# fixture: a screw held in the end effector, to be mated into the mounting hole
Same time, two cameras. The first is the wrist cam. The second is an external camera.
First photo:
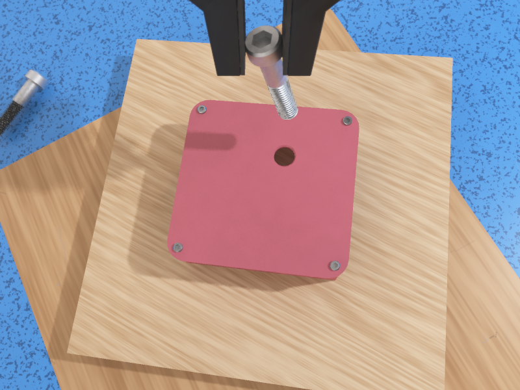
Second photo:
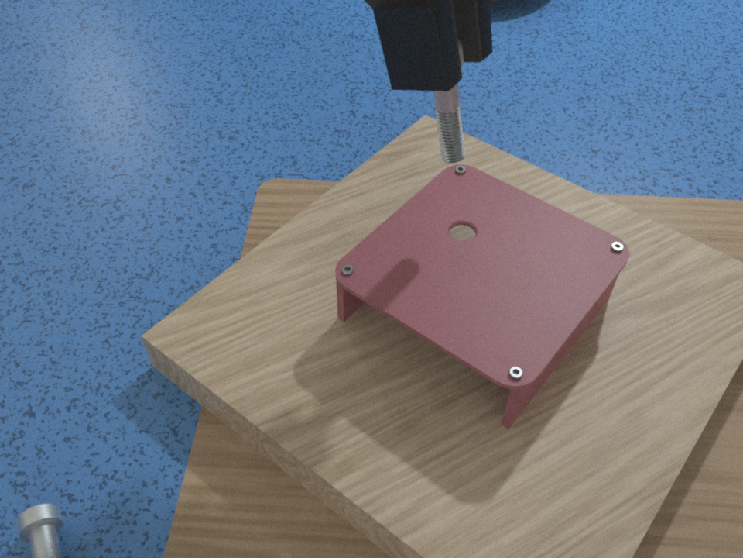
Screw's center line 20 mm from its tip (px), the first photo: (277, 81)
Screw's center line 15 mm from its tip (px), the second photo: (449, 121)
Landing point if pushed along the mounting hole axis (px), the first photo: (290, 138)
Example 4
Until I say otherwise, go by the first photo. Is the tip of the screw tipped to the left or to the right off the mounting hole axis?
Right
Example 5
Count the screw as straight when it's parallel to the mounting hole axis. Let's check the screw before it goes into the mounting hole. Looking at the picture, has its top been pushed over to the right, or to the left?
Left
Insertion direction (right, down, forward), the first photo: [0.09, 0.27, 0.96]
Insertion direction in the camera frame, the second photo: [-0.01, 0.67, 0.75]
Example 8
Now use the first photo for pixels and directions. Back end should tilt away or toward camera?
toward
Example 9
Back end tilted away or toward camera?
away
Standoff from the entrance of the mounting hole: 27.6 mm
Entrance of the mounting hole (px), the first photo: (284, 155)
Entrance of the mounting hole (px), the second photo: (462, 230)
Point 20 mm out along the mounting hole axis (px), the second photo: (469, 187)
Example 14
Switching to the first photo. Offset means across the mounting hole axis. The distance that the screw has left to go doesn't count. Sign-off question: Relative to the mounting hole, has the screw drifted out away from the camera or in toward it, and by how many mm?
Out away from the camera, 8.0 mm
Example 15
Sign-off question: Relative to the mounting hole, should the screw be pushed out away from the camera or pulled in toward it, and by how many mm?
In toward the camera, 8.0 mm
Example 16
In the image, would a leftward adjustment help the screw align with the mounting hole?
Yes
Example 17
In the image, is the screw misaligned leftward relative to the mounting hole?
No
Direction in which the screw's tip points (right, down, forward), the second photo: [0.18, 0.60, 0.78]
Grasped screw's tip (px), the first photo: (288, 111)
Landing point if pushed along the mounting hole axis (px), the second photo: (446, 217)
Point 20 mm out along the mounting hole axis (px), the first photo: (282, 138)
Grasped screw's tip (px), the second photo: (453, 156)
